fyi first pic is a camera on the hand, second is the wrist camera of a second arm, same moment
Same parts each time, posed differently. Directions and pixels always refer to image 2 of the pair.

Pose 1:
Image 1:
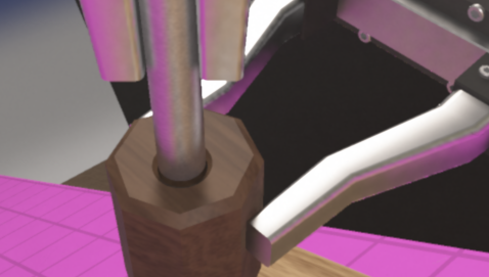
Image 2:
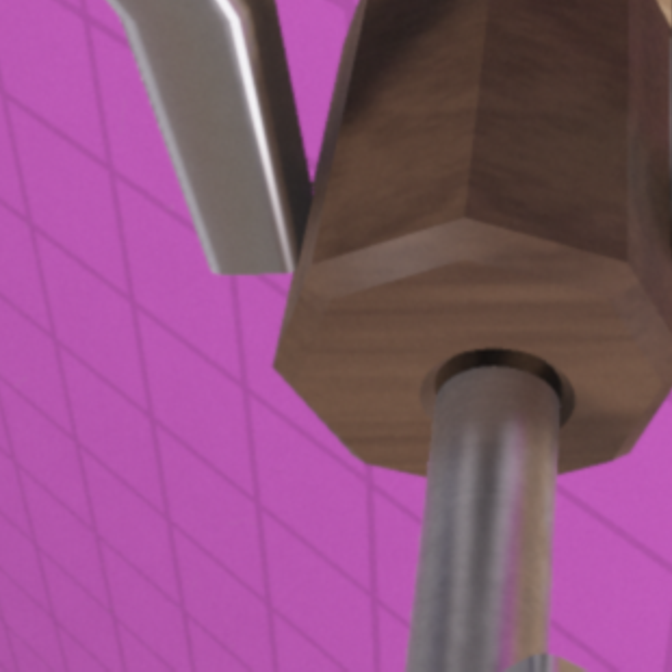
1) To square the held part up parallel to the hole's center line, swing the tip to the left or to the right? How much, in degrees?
right, 0.1°
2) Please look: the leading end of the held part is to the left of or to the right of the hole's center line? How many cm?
0.0 cm
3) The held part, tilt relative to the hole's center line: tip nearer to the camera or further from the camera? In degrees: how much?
further, 0.1°
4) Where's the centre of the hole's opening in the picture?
(497, 398)

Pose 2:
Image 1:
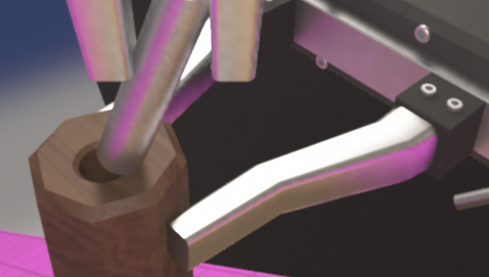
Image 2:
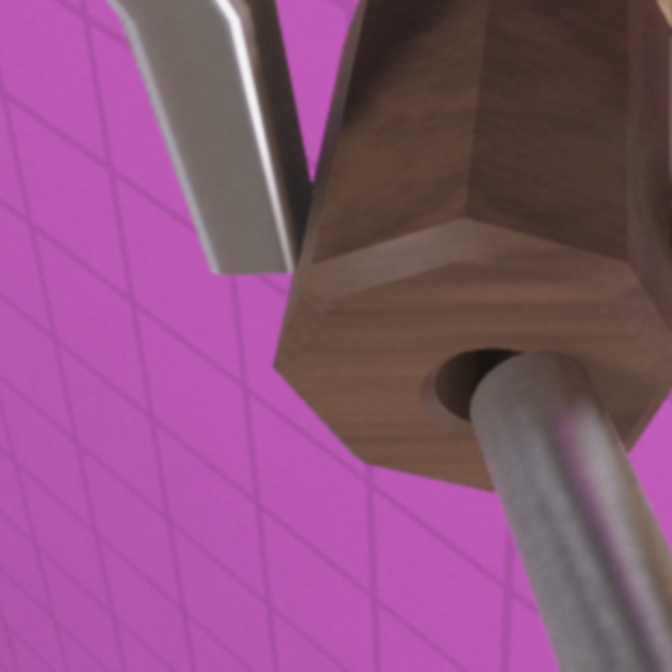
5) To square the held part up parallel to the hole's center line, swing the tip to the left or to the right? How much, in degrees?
right, 16.8°
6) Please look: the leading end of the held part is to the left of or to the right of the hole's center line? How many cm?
right, 0.3 cm
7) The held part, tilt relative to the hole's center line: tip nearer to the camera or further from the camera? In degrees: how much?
further, 12.7°
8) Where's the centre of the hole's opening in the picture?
(497, 398)

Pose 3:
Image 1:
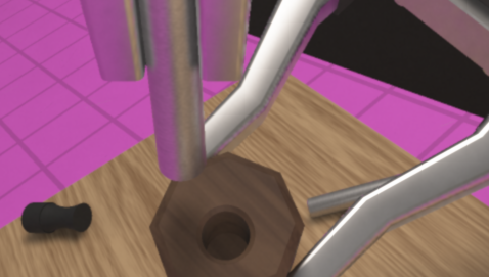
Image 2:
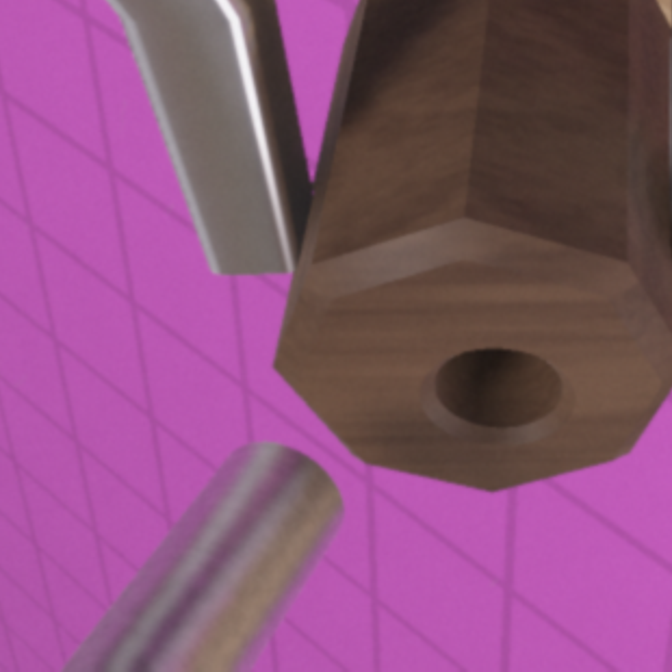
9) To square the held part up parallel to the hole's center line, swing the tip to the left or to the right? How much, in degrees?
left, 17.3°
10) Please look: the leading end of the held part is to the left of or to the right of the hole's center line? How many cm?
left, 1.5 cm
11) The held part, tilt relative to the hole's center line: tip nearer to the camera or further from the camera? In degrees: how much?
further, 12.1°
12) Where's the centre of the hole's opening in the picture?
(497, 398)

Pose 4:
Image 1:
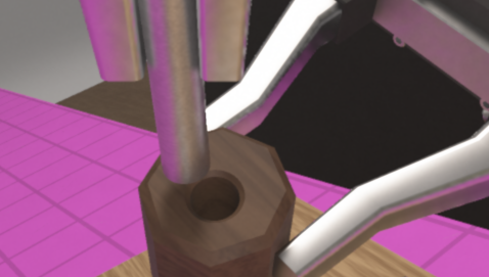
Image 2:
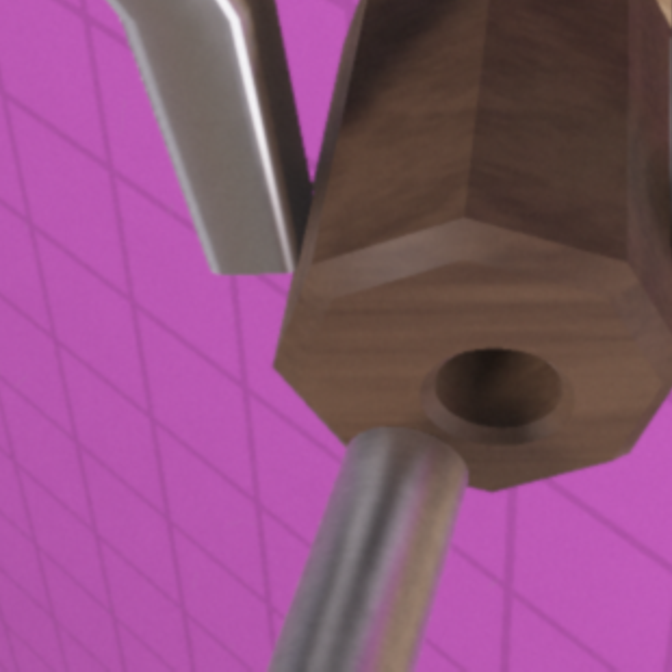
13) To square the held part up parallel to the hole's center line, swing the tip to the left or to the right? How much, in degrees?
left, 8.2°
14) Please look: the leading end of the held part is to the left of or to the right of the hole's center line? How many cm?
left, 0.7 cm
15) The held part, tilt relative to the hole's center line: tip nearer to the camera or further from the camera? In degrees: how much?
further, 2.1°
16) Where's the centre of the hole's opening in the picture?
(497, 398)

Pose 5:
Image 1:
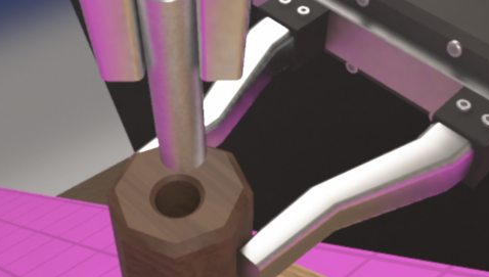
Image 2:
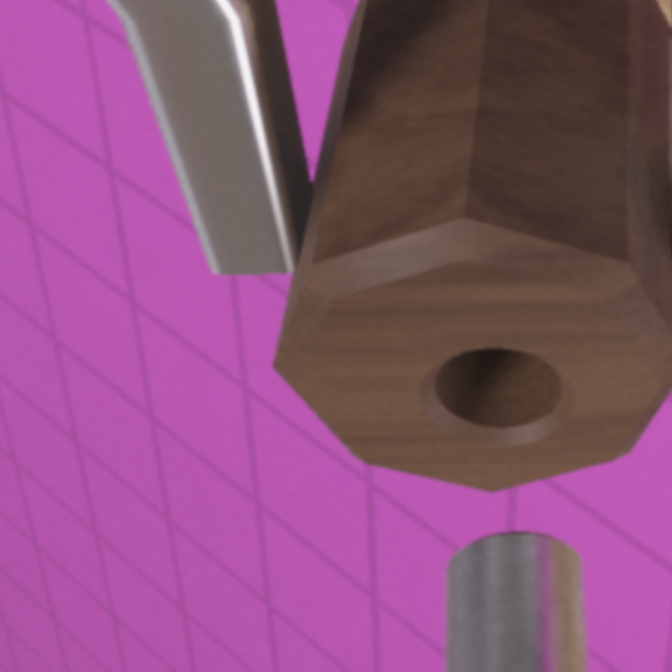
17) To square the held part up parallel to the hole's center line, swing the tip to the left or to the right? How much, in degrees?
right, 4.4°
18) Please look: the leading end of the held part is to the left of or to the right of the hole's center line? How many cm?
right, 0.2 cm
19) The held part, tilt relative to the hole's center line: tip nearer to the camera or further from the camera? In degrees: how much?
nearer, 3.7°
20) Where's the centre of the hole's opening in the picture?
(497, 398)
